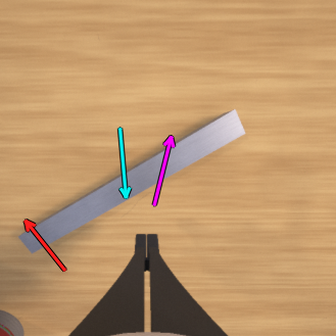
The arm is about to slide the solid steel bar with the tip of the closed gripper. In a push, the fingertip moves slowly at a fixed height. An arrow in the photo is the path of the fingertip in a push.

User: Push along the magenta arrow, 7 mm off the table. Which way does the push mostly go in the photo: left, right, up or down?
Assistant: up

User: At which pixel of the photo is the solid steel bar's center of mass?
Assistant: (124, 185)

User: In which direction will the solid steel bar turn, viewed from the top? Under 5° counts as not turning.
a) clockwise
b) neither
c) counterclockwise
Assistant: c
